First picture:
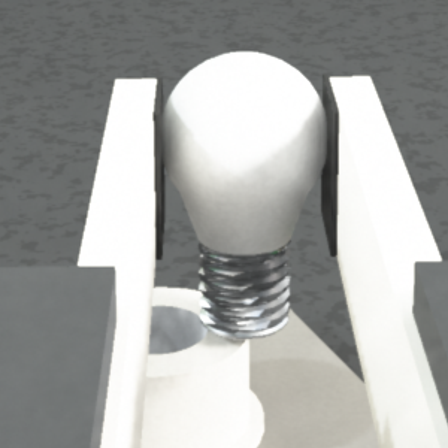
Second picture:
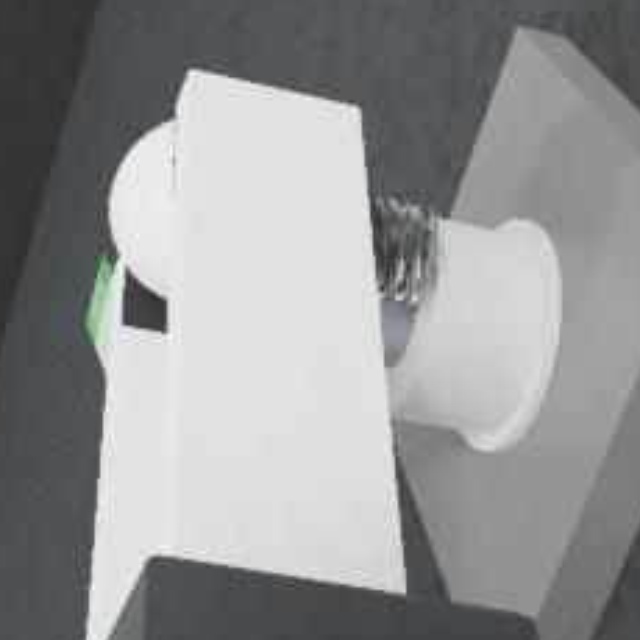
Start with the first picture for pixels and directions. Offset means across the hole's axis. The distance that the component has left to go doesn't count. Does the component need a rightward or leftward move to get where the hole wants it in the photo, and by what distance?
Leftward, 11.5 mm
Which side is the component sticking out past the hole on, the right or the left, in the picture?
right
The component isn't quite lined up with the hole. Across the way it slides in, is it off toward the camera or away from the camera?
toward
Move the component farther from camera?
Yes
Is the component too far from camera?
No
